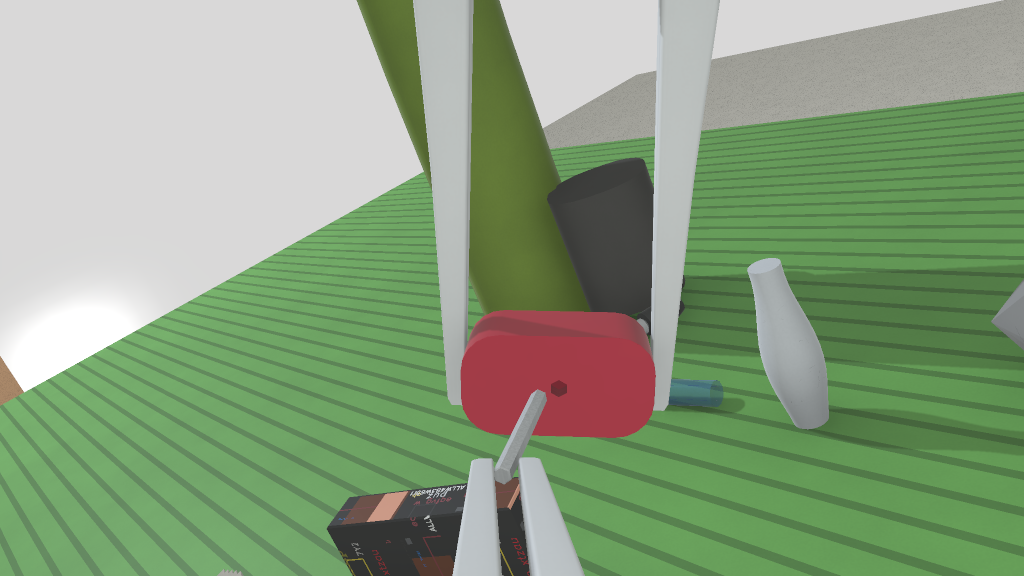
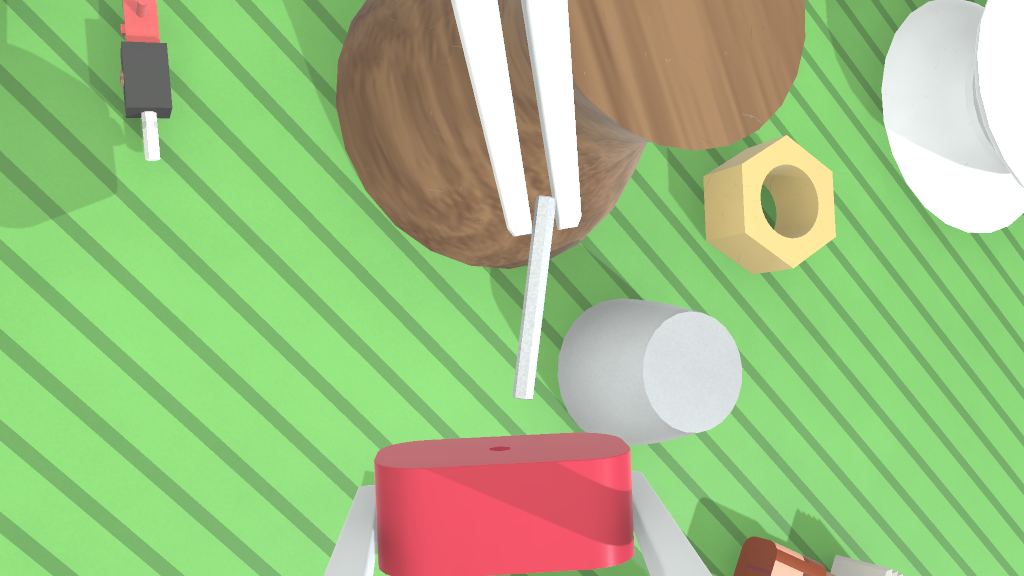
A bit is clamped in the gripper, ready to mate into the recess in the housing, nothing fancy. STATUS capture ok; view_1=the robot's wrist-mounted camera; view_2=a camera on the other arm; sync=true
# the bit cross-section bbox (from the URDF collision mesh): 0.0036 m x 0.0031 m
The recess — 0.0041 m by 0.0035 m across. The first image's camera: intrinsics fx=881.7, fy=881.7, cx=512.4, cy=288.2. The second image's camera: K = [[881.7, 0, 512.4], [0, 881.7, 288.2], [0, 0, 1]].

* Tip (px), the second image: (522, 398)
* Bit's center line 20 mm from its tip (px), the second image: (536, 281)
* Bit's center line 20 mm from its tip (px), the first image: (519, 439)
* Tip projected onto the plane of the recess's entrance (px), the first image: (540, 380)
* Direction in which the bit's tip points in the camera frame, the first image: [0.22, -0.29, 0.93]
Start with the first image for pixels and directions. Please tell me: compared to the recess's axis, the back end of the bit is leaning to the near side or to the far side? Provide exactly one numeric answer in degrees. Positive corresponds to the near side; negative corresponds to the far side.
-1
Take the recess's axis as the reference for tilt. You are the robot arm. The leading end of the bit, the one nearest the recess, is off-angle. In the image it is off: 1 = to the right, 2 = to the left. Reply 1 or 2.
1
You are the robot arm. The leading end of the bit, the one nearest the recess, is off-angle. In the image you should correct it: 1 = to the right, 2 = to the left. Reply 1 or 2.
2
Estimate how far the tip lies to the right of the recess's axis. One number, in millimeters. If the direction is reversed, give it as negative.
-4
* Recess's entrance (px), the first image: (558, 388)
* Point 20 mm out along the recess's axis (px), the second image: (495, 331)
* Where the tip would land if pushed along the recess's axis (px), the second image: (524, 449)
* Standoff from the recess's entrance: 9 mm
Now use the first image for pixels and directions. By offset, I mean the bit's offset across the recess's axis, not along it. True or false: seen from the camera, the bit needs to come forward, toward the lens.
False
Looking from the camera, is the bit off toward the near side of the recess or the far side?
Near side
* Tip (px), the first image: (539, 396)
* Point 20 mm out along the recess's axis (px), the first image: (557, 428)
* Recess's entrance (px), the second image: (500, 448)
